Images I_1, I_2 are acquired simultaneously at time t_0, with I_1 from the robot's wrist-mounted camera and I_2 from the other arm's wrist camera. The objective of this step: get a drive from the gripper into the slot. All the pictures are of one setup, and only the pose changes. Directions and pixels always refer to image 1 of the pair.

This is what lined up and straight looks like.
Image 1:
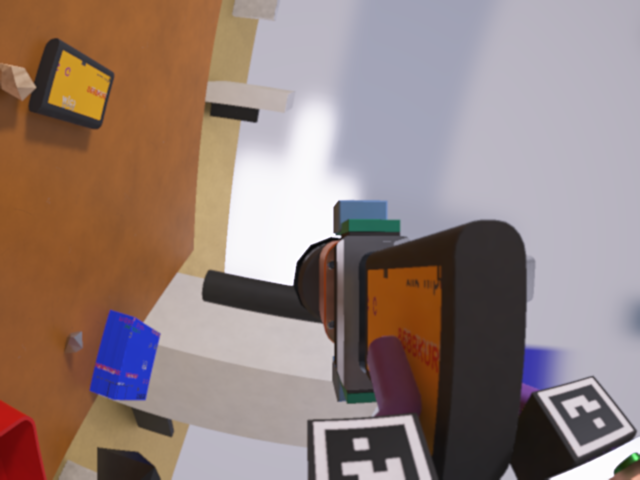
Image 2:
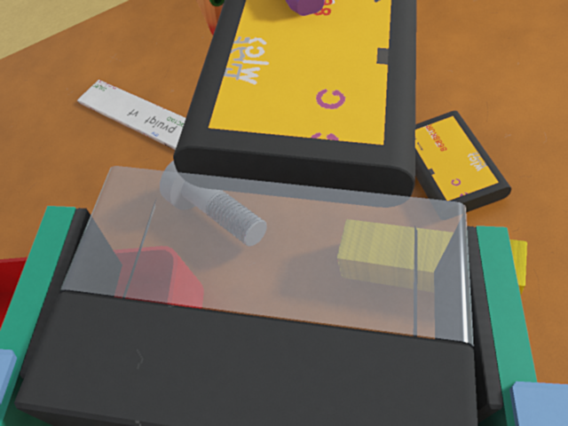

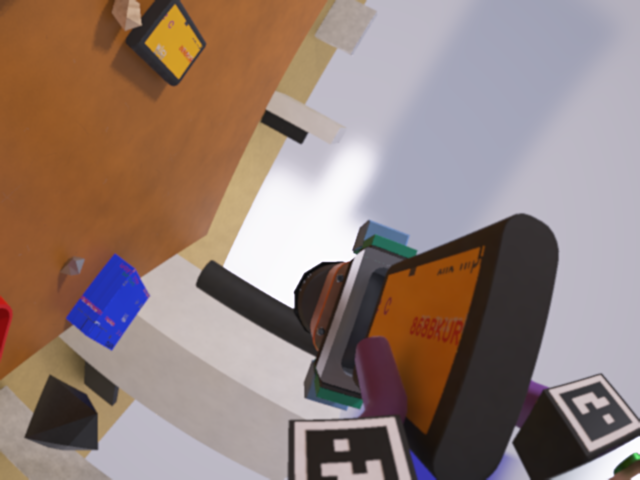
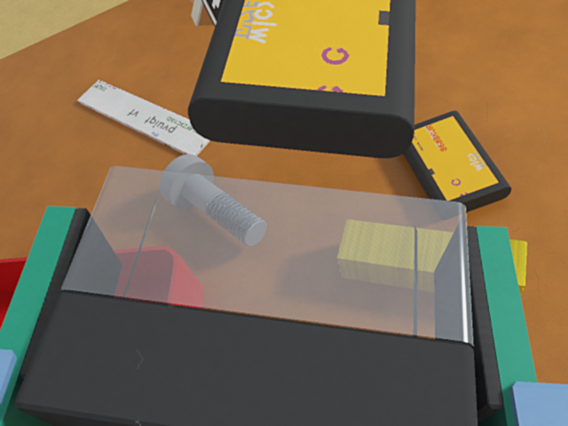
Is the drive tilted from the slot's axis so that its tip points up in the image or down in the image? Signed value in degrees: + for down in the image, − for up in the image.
0
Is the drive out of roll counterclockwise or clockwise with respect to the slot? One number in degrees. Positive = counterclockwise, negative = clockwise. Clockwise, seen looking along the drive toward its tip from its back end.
0
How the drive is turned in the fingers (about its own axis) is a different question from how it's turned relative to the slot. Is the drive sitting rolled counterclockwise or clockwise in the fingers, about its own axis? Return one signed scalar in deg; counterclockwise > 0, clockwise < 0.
-20
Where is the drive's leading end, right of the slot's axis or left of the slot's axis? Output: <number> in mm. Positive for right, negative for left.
0
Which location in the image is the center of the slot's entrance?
(372, 323)
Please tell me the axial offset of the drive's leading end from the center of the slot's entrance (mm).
23 mm

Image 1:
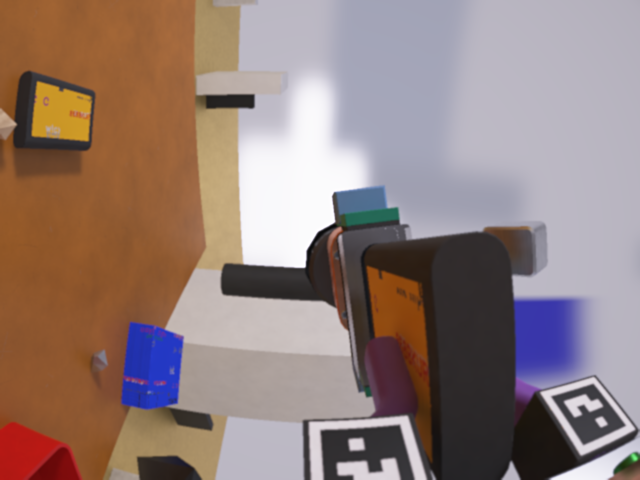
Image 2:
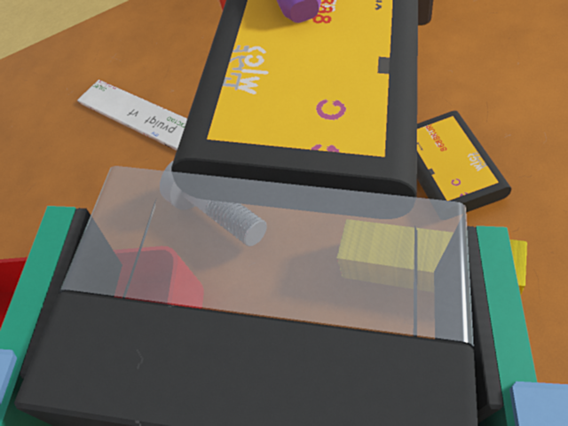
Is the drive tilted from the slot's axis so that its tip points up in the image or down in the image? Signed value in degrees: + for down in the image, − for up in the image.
0
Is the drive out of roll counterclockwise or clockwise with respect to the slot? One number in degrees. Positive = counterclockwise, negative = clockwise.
0
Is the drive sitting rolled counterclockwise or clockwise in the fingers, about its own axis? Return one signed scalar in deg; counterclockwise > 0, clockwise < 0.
7
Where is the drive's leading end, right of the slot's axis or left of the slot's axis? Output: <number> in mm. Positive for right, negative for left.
0
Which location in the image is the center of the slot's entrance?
(386, 307)
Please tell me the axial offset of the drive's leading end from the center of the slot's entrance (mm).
8 mm
